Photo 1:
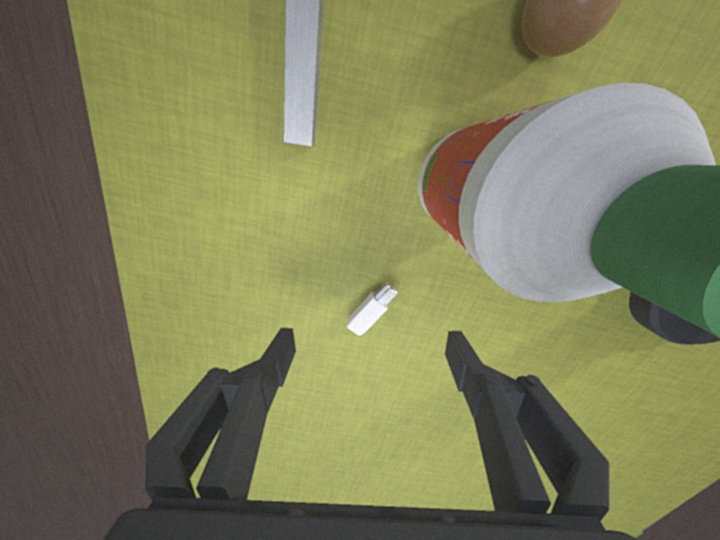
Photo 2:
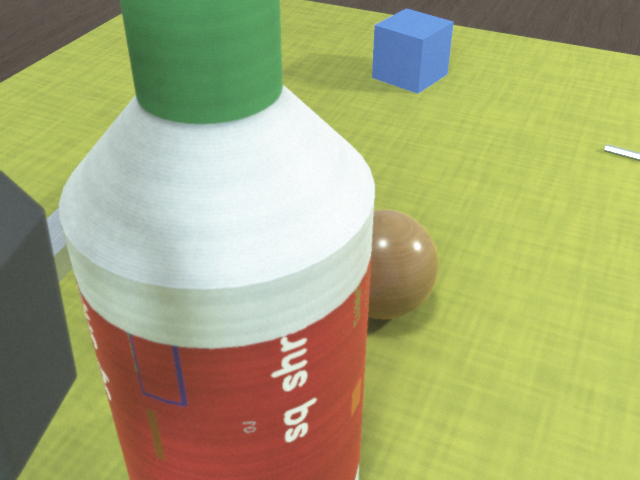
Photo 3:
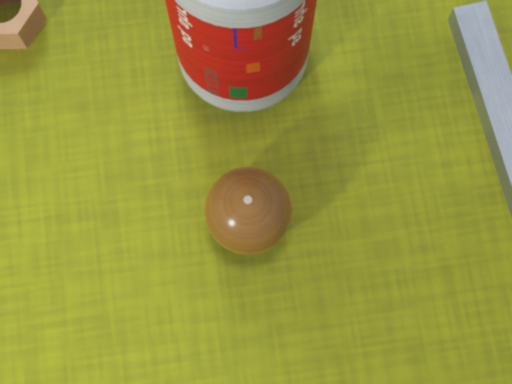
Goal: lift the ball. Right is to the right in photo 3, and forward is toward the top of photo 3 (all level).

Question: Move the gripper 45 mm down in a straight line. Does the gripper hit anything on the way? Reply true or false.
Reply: false
